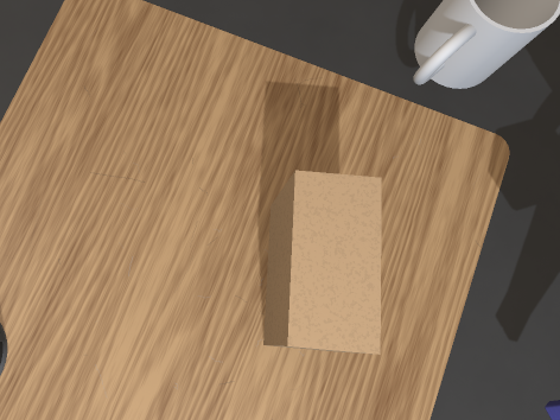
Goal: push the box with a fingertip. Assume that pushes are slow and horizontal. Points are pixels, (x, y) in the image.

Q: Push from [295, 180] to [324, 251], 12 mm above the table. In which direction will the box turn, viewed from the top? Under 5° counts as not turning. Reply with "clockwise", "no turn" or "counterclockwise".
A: clockwise

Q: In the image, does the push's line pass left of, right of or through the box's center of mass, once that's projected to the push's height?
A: Right of it

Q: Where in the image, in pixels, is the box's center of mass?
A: [317, 268]

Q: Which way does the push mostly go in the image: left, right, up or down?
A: down
